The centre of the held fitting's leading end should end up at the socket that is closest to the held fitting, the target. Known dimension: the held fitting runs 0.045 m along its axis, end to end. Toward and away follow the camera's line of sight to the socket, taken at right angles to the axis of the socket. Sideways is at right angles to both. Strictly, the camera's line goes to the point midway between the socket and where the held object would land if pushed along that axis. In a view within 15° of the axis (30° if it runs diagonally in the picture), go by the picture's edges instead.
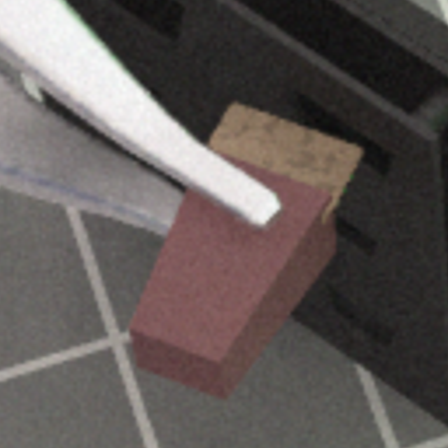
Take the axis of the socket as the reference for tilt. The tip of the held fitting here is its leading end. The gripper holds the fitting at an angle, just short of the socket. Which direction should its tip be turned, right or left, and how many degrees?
Right, 13 degrees

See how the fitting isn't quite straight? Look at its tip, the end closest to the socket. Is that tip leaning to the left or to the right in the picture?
Left

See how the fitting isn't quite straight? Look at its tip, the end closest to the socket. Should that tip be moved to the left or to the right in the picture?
Right

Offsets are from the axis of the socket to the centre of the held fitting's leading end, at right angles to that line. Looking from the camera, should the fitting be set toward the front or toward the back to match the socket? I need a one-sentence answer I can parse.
It should be set toward the front.

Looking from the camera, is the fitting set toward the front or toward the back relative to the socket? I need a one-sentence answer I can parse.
It is set toward the back.

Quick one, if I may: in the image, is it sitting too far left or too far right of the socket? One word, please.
left

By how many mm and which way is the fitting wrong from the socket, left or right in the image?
3.7 mm left

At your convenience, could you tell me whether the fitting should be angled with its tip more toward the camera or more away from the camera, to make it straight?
Toward

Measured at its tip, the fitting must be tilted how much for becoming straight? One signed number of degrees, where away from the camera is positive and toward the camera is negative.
-8°
